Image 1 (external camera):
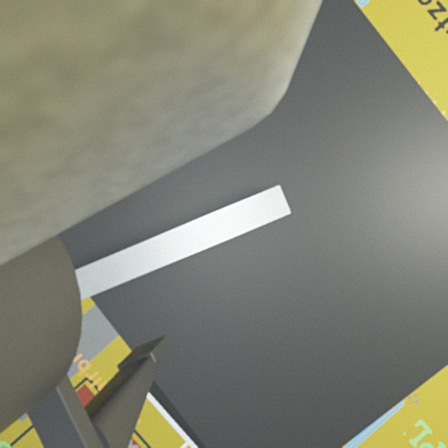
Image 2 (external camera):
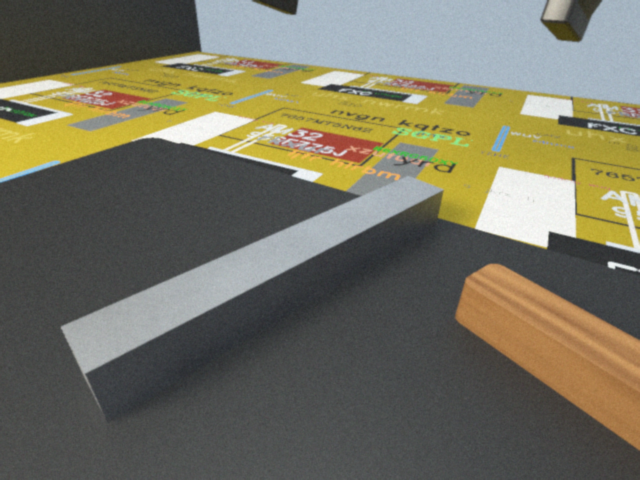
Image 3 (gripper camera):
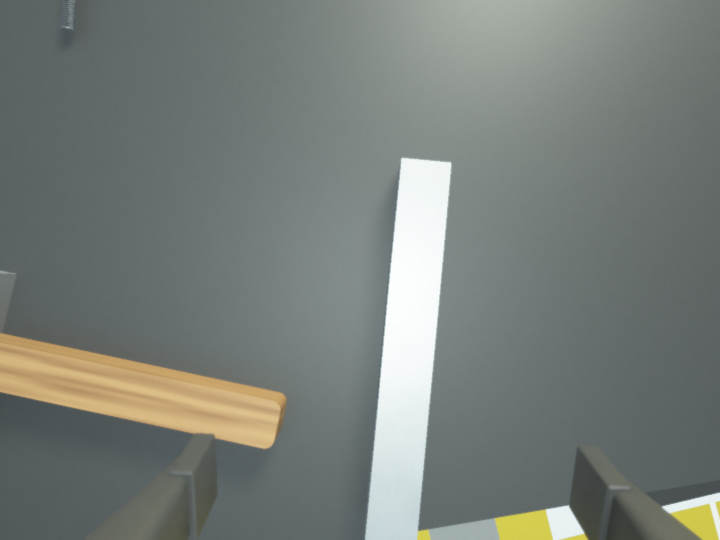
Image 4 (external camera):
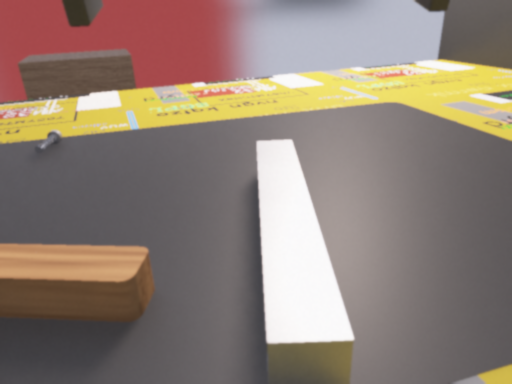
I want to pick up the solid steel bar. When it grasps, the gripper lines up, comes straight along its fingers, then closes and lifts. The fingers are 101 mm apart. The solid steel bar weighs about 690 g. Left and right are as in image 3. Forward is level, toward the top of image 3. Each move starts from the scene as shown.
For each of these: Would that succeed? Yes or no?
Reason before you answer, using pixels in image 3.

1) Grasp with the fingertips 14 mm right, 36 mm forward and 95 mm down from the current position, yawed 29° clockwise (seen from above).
Open fingertips: [322, 269] and [501, 377]
Their height above the table: 7 mm
Way in: clear.
The fingers overlap it by 19 mm from their tips.
Width at the pads: 35 mm
Once gripped, the pads press on it head-on.
Weight: about 690 g
Center of mass: [406, 346]
The pads can hold that.
Answer: Yes

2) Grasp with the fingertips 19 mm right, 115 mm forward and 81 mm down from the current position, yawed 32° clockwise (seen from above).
Open fingertips: [333, 93] and [515, 213]
Their height above the table: 21 mm
Way in: clear.
The fingers overlap it by 4 mm from their tips.
They meet a corner or a slope.
That's too steep for friction to hold.
Answer: No

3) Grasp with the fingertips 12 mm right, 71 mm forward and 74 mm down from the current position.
Open fingertips: [296, 242] and [524, 249]
Their height above the table: 28 mm
Way in: clear.
Between the pads: nothing. They close 4 mm short of it.
Answer: No

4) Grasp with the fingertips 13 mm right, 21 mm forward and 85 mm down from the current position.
Open fingertips: [302, 352] and [521, 359]
Their height above the table: 17 mm
Way in: clear.
The fingers overlap it by 8 mm from their tips.
Width at the pads: 23 mm
Once gripped, the pads press on it head-on.
Weight: about 690 g
Center of mass: [406, 346]
The pads can hold that.
Answer: Yes

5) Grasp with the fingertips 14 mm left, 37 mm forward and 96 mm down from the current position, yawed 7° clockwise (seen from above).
Open fingertips: [249, 303] and [454, 336]
Their height above the table: 6 mm
Way in: clear.
The fingers overlap it by 20 mm from their tips.
Width at the pads: 22 mm
Once gripped, the pads press on it head-on.
Weight: about 690 g
Center of mass: [406, 346]
The pads can hold that.
Answer: Yes
